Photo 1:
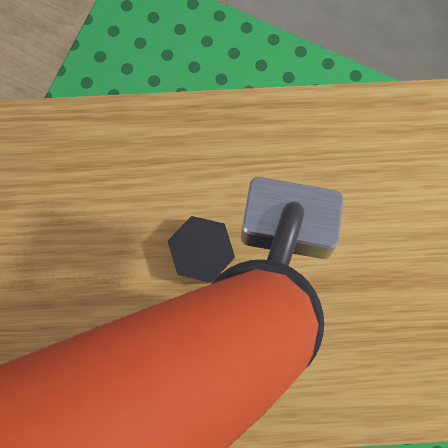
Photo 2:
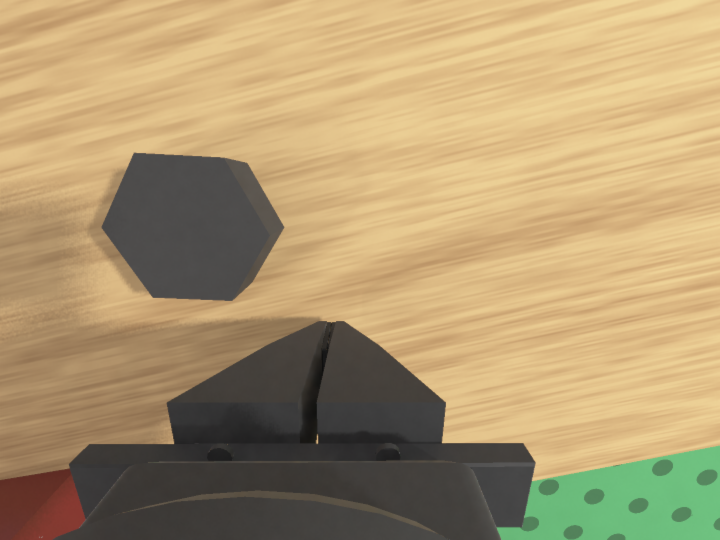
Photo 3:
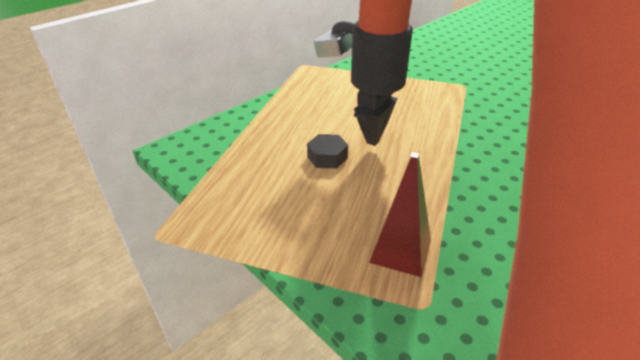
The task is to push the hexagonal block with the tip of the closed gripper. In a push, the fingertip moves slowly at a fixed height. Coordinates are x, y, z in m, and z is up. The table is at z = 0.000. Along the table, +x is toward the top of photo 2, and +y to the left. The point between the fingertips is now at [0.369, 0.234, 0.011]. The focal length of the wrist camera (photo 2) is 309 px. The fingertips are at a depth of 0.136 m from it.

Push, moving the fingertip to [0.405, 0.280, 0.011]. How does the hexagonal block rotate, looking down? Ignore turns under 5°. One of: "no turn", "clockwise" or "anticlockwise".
clockwise

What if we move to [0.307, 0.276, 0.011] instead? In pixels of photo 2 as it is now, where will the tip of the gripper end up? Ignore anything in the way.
[248, 451]

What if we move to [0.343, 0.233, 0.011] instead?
[334, 385]

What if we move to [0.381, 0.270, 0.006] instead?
[250, 306]

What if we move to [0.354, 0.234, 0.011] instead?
[332, 365]

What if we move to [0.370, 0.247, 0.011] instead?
[300, 333]

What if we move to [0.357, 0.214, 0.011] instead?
[376, 359]
